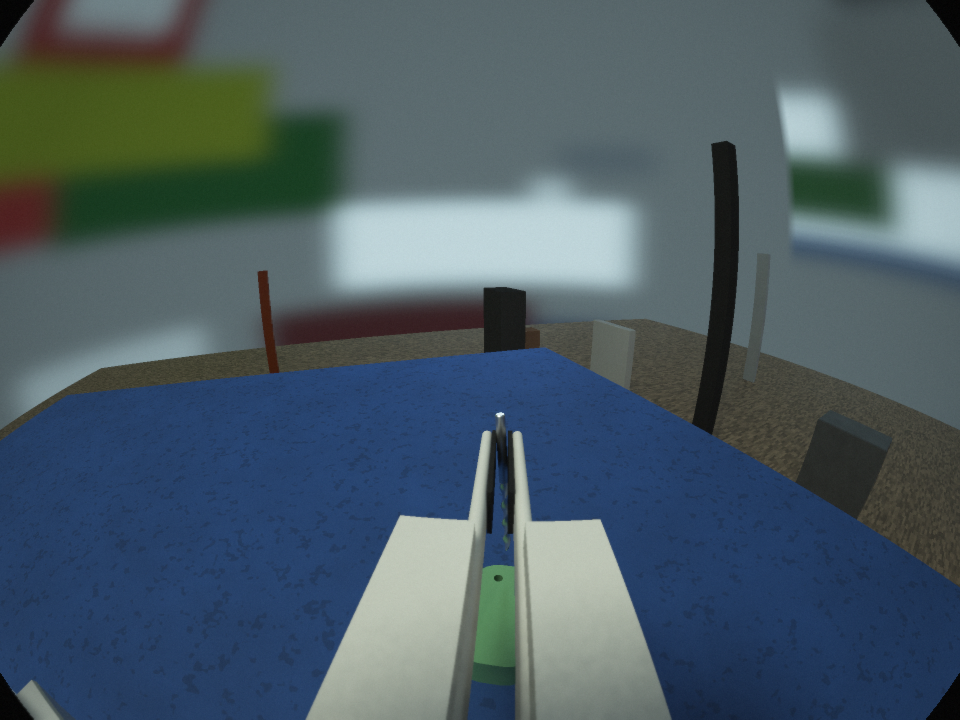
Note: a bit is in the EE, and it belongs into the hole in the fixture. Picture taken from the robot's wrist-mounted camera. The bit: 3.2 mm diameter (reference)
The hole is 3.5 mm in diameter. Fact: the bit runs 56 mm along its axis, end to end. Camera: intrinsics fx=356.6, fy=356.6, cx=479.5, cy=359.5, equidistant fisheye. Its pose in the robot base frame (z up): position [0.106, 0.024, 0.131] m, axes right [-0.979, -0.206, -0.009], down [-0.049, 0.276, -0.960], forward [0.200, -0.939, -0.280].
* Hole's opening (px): (498, 578)
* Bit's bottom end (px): (507, 547)
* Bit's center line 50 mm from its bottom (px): (501, 432)
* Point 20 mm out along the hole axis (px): (499, 543)
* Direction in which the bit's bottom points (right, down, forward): [0.07, 0.97, 0.21]
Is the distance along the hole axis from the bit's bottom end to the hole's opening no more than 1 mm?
No
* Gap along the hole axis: 9 mm
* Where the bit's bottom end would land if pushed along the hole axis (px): (506, 562)
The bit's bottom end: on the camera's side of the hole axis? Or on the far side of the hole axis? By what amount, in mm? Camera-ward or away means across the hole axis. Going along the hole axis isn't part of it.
Far side, 8 mm
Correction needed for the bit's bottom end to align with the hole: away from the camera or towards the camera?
Towards
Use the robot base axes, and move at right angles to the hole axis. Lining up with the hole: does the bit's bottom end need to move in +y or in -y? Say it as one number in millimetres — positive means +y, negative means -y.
9
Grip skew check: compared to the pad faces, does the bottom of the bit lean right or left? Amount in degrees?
Right, 3.9°
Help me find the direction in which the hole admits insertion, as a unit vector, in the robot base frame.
[0.00, 0.00, -1.00]
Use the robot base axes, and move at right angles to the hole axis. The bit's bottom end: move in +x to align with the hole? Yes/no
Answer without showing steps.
Yes
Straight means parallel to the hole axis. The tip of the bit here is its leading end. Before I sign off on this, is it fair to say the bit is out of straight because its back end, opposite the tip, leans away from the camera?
Yes
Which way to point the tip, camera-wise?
Away from the camera.
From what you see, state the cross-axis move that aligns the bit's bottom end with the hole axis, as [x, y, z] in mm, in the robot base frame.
[1.7, 8.7, 0.0]
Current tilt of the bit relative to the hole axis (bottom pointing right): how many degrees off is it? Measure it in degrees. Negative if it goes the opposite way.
3.9
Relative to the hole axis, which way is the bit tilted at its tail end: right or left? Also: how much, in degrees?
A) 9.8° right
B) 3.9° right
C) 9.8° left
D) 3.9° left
D
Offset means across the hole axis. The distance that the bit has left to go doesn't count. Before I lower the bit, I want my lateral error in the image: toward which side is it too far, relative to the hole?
The right.
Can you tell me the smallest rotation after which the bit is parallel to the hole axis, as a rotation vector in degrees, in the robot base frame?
[-3, -4, 0]
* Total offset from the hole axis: 9 mm
